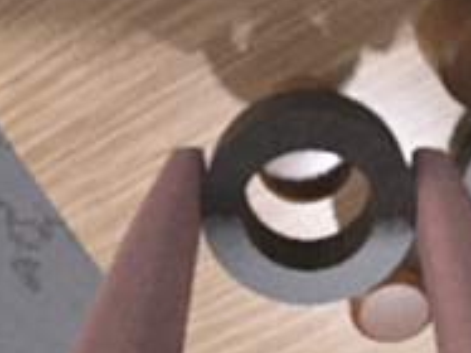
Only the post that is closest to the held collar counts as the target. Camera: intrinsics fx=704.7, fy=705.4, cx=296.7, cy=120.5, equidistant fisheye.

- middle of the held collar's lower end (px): (308, 184)
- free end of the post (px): (304, 164)
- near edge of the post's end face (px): (302, 128)

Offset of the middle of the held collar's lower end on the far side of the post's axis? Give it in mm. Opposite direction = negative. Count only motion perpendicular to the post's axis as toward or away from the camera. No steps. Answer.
1

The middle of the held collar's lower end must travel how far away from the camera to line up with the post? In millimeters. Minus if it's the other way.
-1

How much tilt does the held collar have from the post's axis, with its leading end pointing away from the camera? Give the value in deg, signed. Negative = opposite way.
0
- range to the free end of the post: 11.7 cm
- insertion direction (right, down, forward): [0.00, -0.33, 0.94]
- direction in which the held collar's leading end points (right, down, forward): [0.00, -0.33, 0.94]
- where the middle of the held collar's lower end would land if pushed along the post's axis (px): (307, 167)
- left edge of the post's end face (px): (265, 165)
